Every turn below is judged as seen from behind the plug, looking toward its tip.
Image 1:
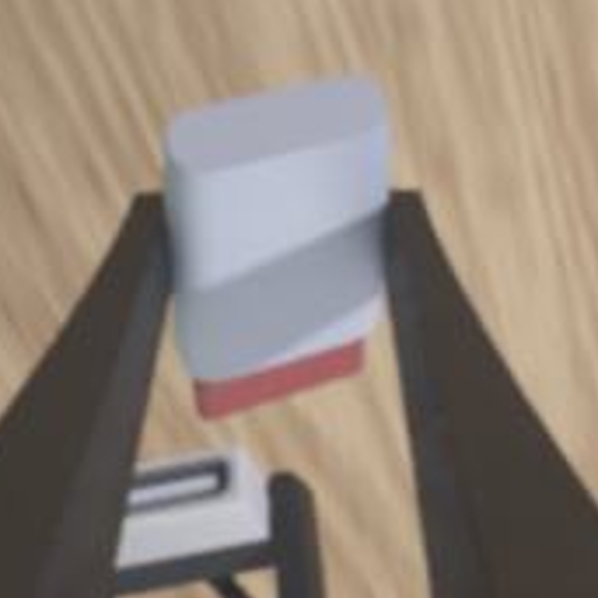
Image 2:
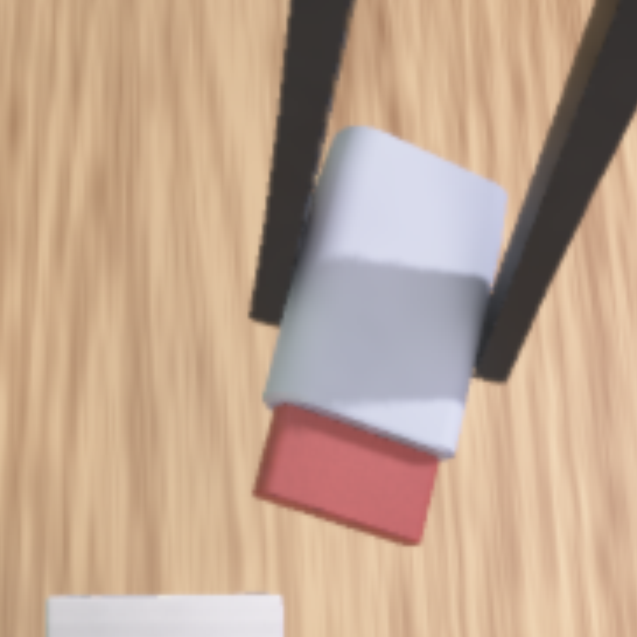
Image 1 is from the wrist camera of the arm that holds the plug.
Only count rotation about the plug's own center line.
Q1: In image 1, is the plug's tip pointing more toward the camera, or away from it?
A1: away
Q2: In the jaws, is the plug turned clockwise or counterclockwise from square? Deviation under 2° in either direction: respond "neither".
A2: counterclockwise
